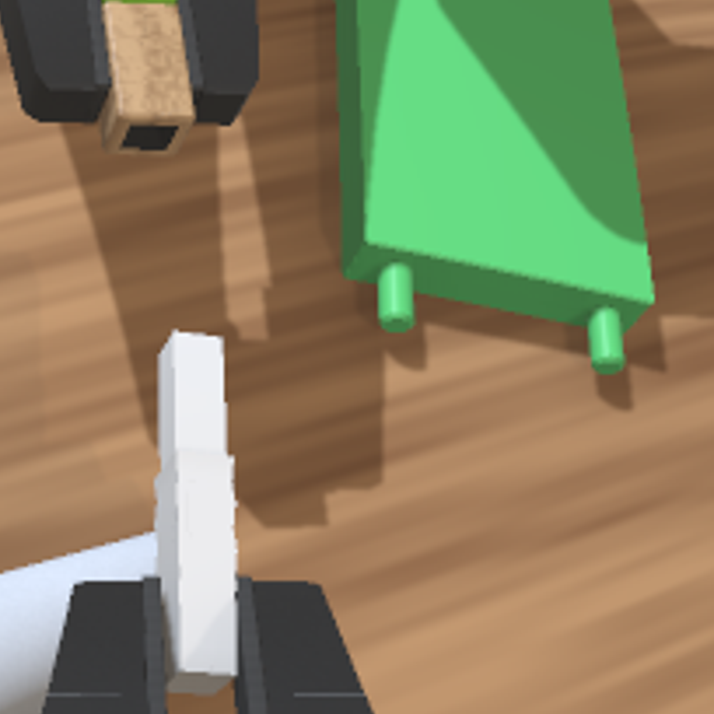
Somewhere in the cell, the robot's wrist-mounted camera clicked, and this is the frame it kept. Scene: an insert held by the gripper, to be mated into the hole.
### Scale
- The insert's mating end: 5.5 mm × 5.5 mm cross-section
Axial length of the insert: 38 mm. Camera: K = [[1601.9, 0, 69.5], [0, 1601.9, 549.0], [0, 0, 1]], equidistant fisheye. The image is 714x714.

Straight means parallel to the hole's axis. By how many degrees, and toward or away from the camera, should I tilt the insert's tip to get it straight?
7 degrees, toward the camera.
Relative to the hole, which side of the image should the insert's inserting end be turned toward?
Left
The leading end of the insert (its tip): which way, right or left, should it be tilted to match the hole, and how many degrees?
Left, 5°
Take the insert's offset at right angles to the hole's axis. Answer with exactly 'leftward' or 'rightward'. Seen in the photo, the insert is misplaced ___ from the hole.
rightward
